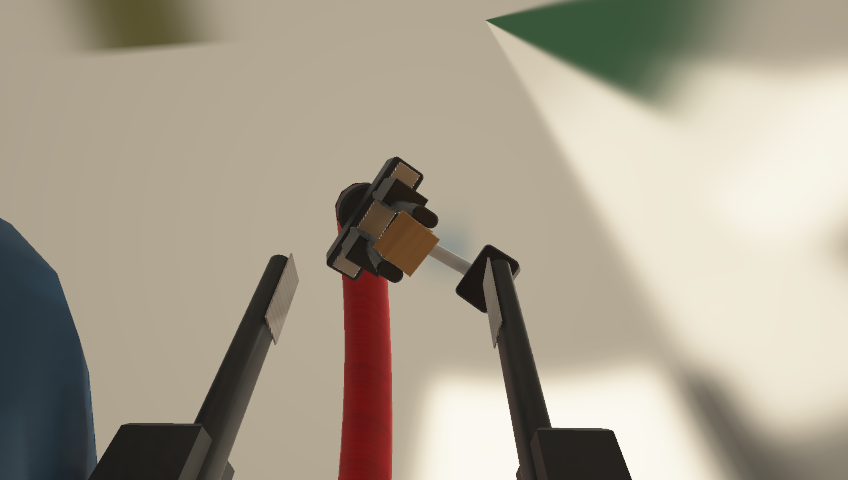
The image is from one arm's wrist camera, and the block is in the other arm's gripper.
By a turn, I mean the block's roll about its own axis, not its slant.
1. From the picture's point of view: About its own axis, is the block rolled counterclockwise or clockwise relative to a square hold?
Clockwise
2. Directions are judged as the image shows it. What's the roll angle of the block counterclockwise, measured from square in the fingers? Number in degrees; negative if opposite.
-6
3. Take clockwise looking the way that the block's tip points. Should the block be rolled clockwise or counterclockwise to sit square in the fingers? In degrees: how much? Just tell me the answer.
Clockwise, 6°
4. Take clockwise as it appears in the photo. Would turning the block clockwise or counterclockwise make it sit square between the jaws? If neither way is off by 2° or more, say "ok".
Counterclockwise
